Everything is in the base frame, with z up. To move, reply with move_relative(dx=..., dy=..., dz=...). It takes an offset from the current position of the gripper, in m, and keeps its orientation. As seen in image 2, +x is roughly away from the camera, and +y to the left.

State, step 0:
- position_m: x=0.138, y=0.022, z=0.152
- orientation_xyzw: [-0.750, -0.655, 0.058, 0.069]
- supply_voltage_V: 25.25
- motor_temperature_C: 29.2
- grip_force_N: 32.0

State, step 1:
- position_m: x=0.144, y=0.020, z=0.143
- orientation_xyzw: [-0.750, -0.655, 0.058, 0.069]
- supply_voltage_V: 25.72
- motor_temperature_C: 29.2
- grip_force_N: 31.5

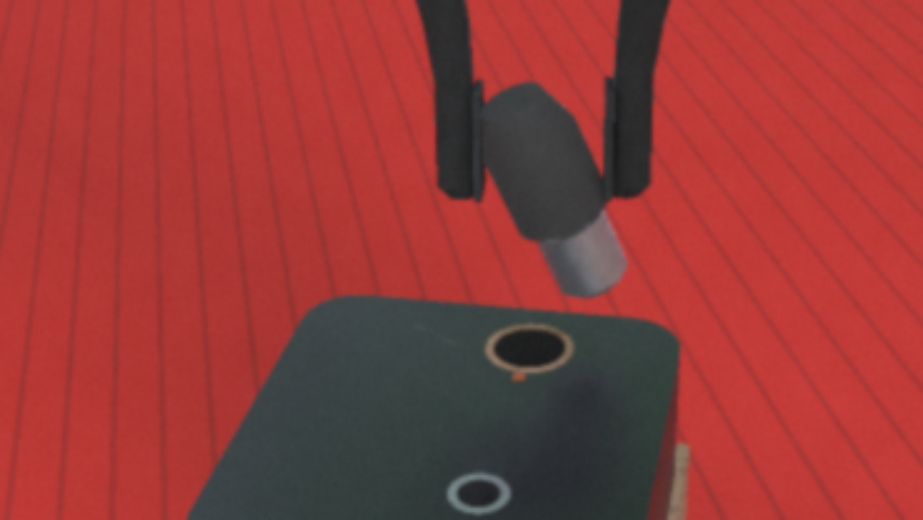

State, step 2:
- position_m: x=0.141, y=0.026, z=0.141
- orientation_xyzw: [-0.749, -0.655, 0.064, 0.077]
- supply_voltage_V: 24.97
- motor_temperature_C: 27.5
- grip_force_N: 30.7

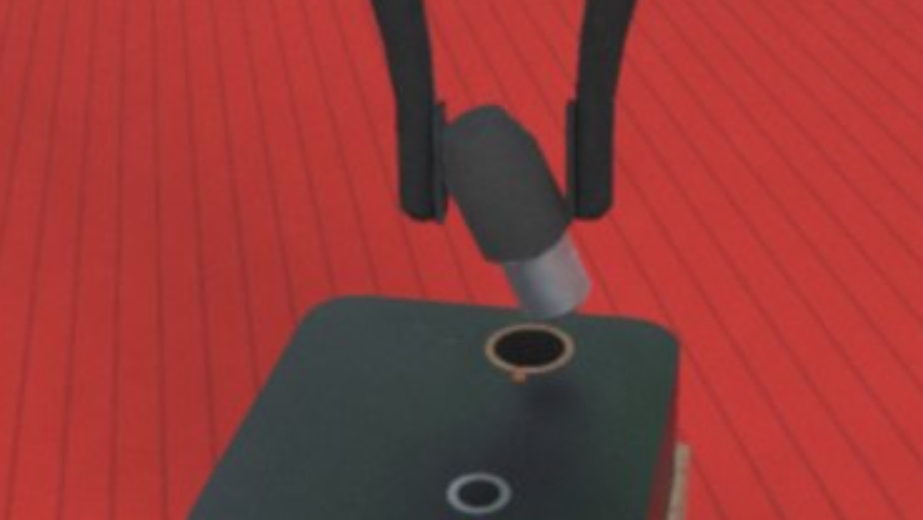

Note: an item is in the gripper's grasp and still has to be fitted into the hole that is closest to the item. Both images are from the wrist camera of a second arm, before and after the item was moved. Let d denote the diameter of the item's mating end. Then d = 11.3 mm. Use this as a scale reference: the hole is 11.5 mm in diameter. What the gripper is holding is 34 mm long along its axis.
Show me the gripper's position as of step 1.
x=0.144, y=0.020, z=0.143
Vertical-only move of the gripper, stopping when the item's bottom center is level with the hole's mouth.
move_relative(dx=0.000, dy=0.000, dz=-0.008)
